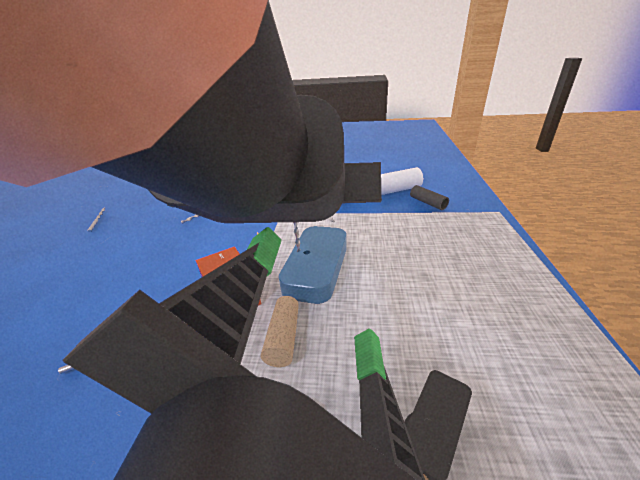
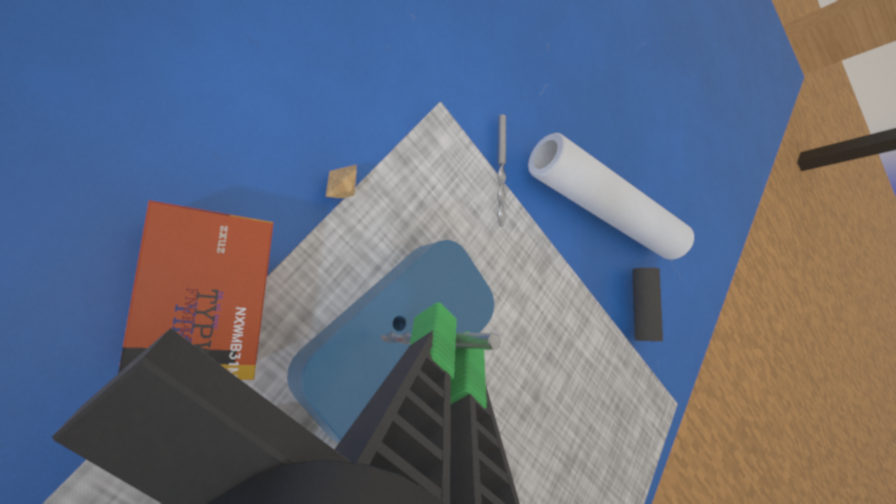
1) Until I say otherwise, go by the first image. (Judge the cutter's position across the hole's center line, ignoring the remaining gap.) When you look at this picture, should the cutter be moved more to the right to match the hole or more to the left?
right
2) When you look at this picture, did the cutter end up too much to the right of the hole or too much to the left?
left
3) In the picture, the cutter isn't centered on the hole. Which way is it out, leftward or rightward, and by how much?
Leftward, 6.9 mm
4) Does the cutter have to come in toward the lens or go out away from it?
out
